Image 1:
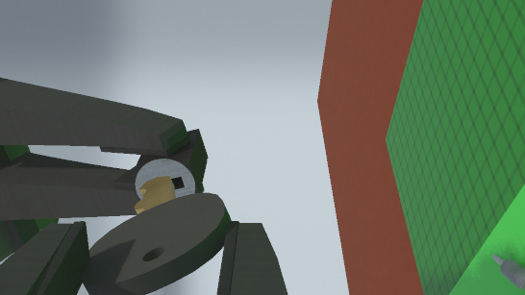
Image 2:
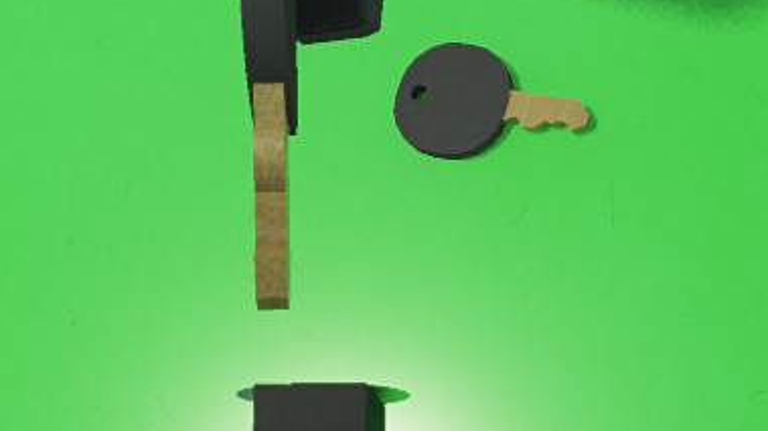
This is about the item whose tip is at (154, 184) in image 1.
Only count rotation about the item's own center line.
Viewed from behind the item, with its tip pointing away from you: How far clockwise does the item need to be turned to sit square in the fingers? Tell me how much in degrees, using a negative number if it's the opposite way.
22
